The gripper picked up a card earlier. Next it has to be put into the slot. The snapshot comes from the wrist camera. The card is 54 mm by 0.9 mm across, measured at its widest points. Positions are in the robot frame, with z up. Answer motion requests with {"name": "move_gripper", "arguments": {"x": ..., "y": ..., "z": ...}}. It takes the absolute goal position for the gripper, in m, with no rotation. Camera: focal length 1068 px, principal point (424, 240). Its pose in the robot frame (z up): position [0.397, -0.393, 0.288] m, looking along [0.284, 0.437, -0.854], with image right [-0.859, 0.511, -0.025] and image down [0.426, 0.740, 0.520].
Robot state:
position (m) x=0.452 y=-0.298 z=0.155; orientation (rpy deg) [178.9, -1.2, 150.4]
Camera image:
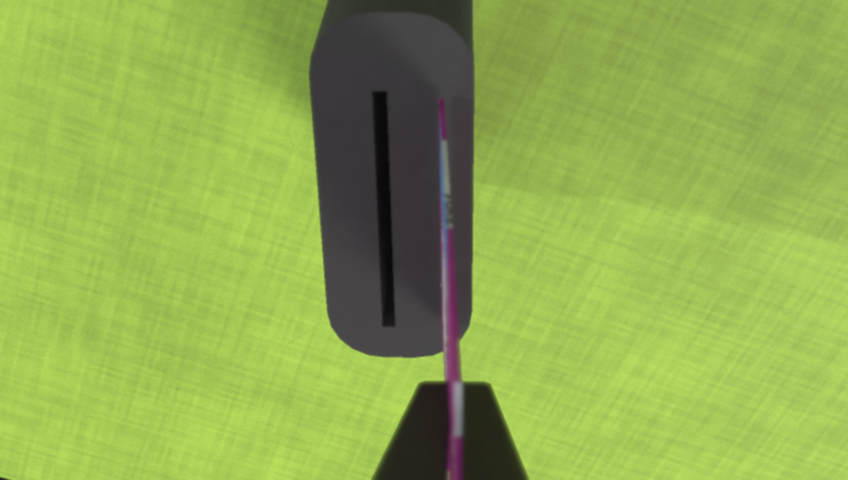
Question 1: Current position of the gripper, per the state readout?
x=0.452 y=-0.298 z=0.155
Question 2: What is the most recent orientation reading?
[178.9, -1.2, 150.4]
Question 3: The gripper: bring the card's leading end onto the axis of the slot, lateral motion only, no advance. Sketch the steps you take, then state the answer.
Now at x=0.452 y=-0.298 z=0.155
Move by x=0.011 y=-0.006 z=0.000
x: 0.452 + 0.011 = 0.463
y: -0.298 - 0.006 = -0.304
z: 0.155 + 0.000 = 0.155
So: {"name": "move_gripper", "arguments": {"x": 0.463, "y": -0.304, "z": 0.155}}
